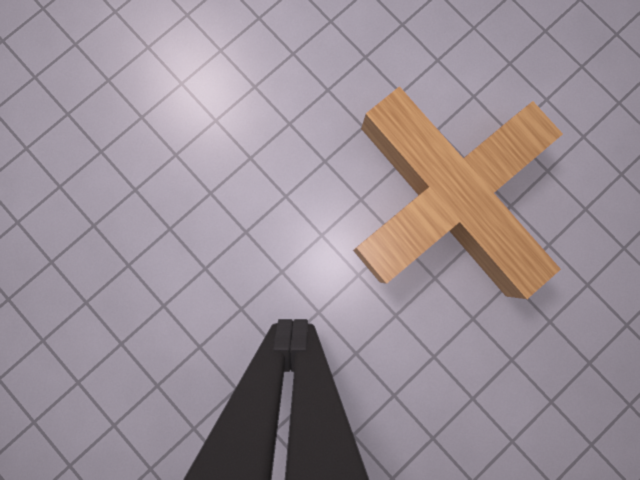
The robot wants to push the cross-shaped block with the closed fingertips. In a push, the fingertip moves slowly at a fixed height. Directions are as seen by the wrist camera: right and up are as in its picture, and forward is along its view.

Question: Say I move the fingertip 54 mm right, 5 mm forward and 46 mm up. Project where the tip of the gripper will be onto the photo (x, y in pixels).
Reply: [416, 223]

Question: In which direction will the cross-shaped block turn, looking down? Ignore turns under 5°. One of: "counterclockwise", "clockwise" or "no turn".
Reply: no turn
